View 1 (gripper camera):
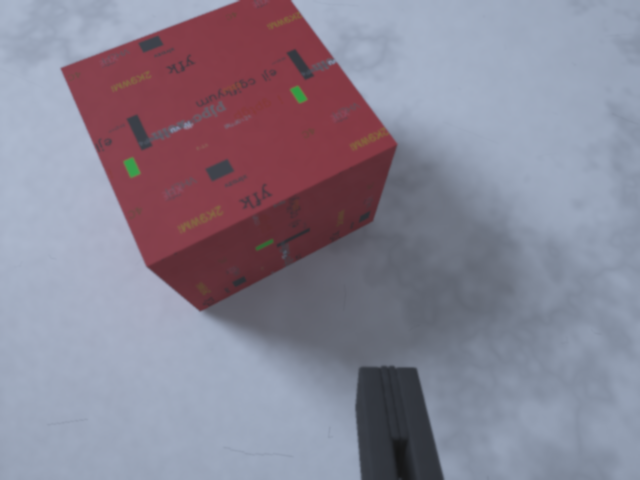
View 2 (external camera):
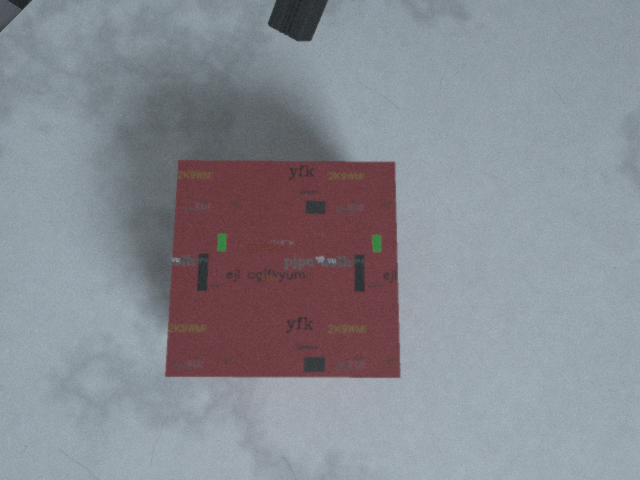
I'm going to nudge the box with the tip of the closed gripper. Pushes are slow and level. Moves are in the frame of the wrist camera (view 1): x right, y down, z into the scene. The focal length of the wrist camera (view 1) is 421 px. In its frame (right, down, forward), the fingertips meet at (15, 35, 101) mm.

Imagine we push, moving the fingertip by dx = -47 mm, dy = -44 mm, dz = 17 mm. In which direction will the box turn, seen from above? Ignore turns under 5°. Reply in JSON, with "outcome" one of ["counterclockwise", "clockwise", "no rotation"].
{"outcome": "clockwise"}
